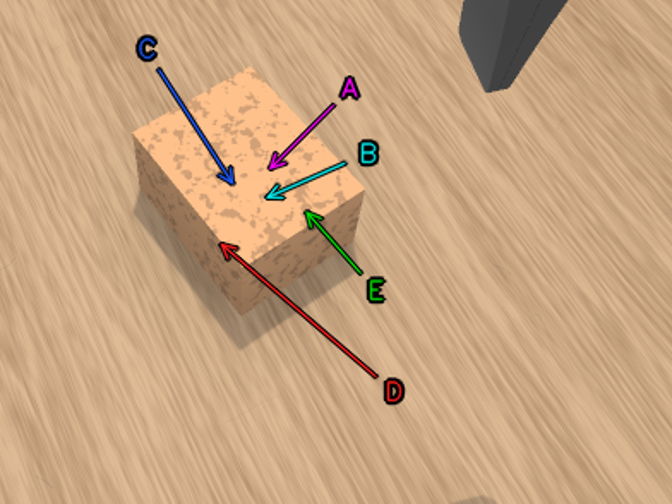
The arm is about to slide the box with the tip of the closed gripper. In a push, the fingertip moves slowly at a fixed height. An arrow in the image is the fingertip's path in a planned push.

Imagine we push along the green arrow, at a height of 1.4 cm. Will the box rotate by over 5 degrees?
Yes.
